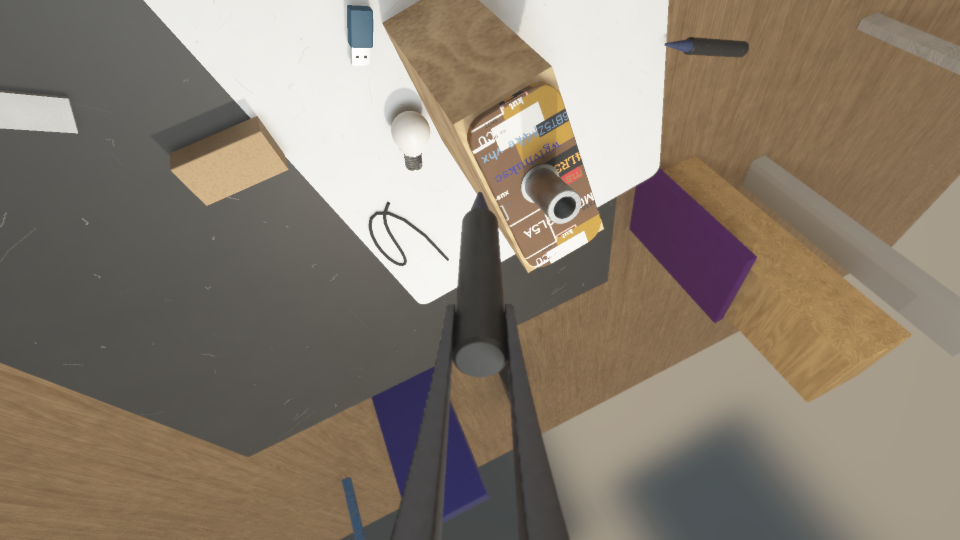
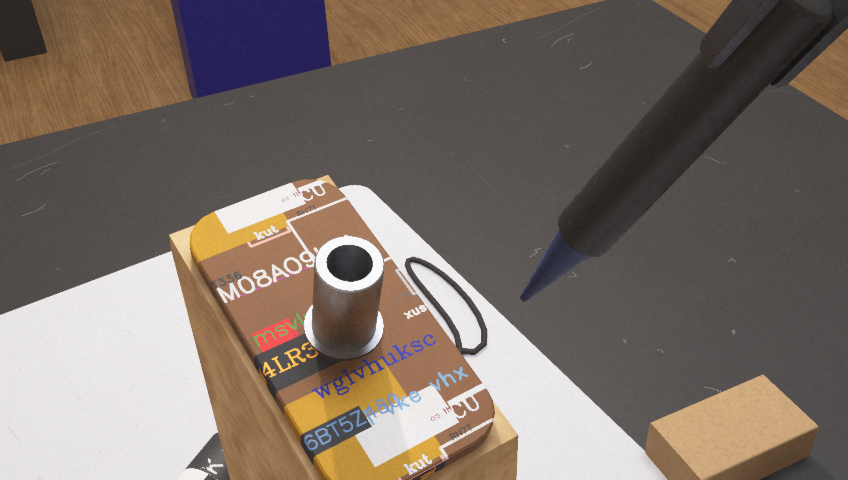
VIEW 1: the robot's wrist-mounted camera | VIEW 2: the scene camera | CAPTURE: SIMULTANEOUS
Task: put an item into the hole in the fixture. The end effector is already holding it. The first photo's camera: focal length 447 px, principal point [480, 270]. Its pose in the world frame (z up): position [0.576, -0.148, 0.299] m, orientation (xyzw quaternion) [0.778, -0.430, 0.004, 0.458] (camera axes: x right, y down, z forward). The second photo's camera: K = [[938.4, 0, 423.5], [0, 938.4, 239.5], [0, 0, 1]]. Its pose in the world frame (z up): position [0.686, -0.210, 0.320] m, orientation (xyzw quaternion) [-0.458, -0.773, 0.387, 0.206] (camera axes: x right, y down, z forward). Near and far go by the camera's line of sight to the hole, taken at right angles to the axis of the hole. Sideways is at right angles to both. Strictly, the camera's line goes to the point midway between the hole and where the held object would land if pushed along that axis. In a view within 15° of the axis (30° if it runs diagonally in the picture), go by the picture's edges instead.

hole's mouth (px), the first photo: [564, 207]
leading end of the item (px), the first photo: [480, 194]
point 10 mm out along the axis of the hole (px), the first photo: [574, 217]
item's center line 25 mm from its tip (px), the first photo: [480, 220]
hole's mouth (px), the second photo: [349, 262]
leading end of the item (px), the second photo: [523, 298]
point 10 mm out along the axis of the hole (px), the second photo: [352, 238]
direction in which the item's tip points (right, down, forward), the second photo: [-0.41, 0.58, 0.71]
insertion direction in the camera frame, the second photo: [-0.12, 0.62, 0.78]
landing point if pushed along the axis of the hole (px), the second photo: [523, 299]
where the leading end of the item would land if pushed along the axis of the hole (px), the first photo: [479, 193]

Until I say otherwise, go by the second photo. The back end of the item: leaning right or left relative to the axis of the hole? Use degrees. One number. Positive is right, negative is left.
+17

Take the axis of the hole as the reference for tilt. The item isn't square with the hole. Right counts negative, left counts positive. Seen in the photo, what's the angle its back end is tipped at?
-17°

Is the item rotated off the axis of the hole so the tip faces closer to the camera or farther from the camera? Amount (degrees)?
4 deg closer

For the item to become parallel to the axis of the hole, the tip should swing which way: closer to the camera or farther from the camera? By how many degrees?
4 deg farther

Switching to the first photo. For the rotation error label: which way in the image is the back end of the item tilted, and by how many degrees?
Left, 12°

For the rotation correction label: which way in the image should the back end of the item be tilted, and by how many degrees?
Right, 12°
